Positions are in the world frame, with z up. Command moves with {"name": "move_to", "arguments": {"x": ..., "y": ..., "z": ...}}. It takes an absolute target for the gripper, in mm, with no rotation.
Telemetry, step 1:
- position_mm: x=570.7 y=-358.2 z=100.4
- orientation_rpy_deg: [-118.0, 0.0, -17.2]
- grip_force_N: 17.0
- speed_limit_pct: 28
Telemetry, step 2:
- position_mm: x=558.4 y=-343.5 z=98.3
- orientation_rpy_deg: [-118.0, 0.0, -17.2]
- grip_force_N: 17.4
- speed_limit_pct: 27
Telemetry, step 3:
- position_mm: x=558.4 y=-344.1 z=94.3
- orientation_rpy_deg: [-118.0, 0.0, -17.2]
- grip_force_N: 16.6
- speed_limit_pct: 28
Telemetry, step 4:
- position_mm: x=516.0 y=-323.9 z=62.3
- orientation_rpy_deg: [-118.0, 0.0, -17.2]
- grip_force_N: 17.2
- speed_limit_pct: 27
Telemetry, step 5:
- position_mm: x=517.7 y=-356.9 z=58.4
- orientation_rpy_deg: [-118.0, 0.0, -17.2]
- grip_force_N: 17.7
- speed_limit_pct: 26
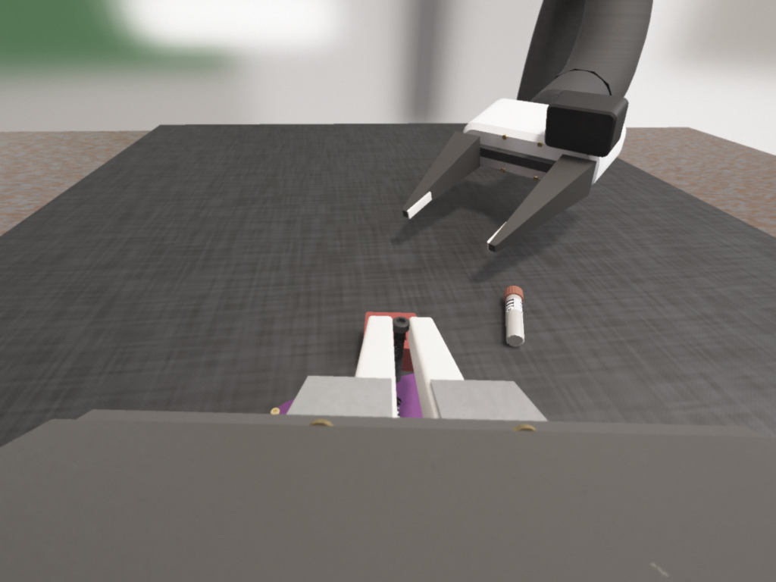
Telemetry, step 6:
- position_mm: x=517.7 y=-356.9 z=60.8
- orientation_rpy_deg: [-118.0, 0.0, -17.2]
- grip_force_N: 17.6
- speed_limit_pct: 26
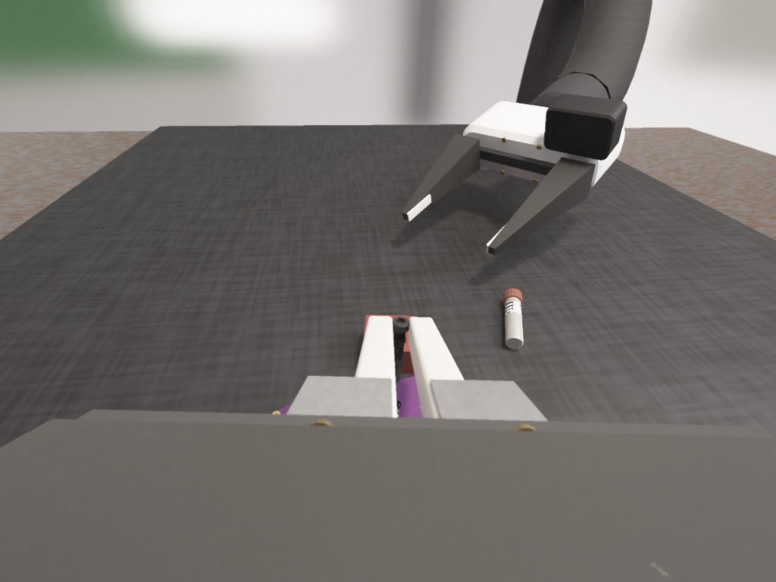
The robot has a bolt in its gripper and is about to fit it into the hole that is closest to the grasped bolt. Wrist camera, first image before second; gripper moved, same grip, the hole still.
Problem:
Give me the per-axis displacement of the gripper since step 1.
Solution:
x=-53.0 y=1.3 z=-39.6
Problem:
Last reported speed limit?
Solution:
26%
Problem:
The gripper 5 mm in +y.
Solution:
{"name": "move_to", "arguments": {"x": 517.7, "y": -351.9, "z": 60.8}}
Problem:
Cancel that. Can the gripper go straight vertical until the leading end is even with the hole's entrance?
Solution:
{"name": "move_to", "arguments": {"x": 517.7, "y": -356.9, "z": 48.7}}
